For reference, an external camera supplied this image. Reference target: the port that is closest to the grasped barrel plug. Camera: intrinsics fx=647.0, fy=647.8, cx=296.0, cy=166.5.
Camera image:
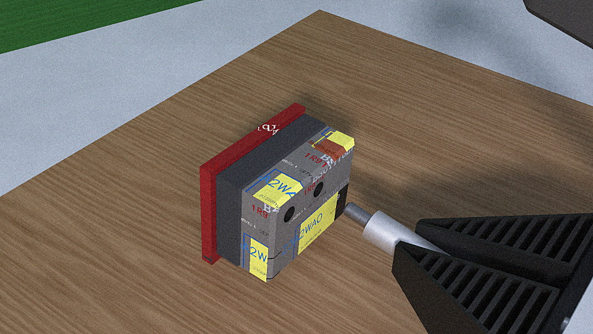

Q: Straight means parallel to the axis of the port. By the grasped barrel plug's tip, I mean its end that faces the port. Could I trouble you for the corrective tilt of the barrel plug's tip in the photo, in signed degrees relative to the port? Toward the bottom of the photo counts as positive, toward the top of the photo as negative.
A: +5°

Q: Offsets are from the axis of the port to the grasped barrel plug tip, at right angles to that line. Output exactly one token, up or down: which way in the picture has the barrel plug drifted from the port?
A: down

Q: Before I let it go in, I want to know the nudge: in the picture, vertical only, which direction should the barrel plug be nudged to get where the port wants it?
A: Up

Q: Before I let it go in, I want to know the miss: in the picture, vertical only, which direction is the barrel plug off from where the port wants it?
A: Down
